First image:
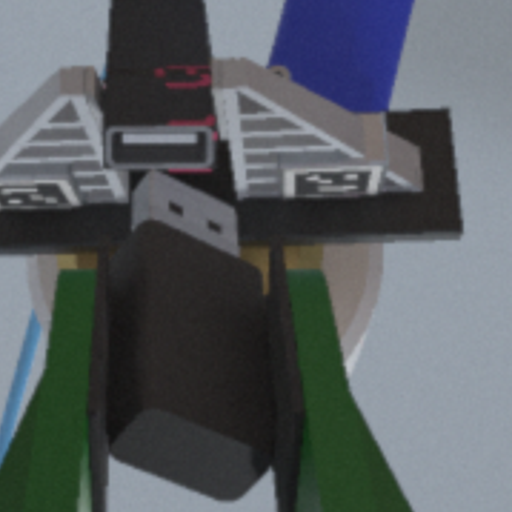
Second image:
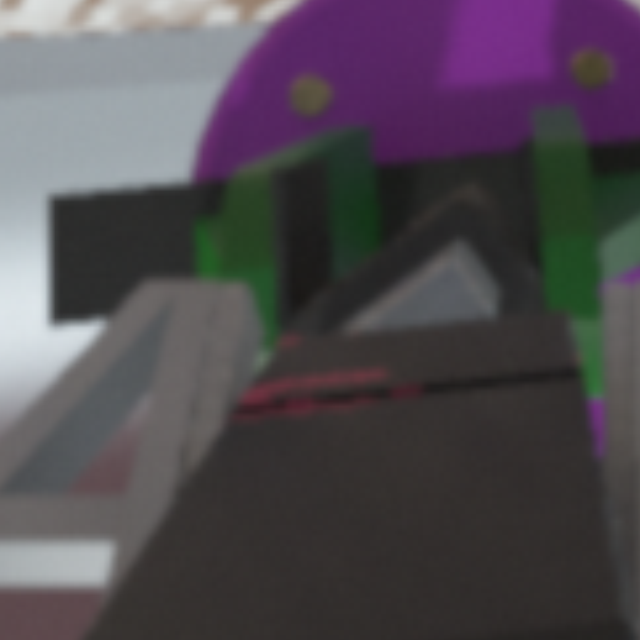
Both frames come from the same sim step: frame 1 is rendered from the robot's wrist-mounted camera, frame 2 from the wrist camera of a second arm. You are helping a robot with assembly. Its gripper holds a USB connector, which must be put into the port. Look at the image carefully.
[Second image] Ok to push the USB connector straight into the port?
Not yet. Swing the USB connector's back end 4° toward the top of the picture, pivoting on its tip. Twist it 31° anticlockwise, as seen from its back end. Move the USB connector 2.9 mm to the right. Then guide it straight in.

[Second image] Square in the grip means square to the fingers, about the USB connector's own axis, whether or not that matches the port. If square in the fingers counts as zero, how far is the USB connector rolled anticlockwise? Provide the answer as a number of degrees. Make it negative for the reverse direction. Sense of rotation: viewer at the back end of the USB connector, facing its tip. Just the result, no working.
-31
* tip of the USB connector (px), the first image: [184, 200]
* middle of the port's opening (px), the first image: [159, 147]
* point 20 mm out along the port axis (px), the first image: [161, 239]
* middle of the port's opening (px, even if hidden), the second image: [429, 399]
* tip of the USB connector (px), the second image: [390, 350]
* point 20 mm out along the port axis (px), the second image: [445, 318]
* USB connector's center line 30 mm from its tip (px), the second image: [425, 290]
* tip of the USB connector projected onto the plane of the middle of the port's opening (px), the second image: [372, 404]
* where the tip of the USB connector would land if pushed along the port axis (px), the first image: [181, 147]

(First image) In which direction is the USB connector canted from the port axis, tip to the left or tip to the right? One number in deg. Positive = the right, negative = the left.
1
